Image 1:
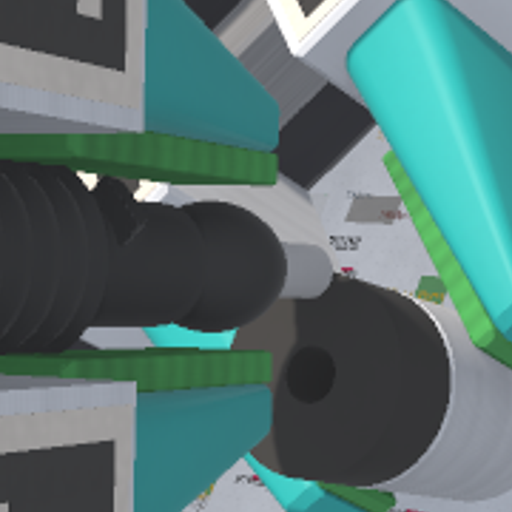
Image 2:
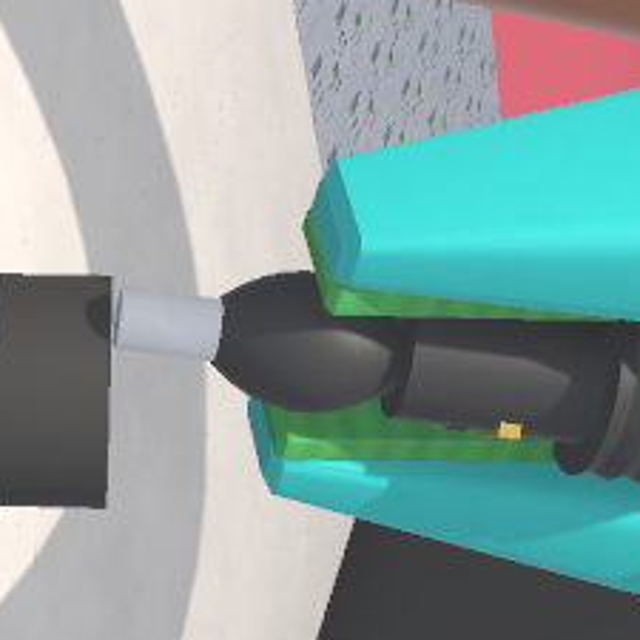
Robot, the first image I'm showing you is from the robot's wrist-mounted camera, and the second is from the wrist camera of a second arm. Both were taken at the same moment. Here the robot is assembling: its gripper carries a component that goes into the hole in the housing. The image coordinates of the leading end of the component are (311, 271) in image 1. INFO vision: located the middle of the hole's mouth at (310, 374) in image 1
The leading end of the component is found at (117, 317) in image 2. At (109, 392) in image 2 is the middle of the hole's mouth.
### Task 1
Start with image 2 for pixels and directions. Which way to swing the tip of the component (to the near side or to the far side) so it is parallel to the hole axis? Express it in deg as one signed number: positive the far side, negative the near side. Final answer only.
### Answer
6
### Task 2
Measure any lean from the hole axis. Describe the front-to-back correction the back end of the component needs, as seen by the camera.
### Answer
Leaning toward the camera
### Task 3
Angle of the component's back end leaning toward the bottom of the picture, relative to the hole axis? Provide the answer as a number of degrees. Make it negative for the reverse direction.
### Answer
6
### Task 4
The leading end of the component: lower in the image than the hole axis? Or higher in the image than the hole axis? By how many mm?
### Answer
Higher, 4.5 mm
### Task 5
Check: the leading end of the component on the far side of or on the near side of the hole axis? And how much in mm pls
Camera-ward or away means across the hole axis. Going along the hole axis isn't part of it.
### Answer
Near side, 5.4 mm
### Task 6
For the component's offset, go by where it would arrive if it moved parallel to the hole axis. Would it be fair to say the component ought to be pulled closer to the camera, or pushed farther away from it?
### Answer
pushed
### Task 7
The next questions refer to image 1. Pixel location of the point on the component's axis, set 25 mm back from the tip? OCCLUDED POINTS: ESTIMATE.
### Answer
(61, 260)
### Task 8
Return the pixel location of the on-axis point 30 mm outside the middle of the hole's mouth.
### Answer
(6, 306)
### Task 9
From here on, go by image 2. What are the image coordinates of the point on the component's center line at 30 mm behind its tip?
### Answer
(623, 385)
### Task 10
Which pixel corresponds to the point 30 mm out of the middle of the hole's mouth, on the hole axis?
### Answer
(610, 403)
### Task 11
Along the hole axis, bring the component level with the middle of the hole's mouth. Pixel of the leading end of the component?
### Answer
(110, 317)
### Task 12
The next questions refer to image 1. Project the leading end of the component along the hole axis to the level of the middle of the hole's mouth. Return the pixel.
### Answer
(314, 272)
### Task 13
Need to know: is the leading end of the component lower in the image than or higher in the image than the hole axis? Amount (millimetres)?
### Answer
Higher, 6.8 mm
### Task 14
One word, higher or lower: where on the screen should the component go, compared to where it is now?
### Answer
lower
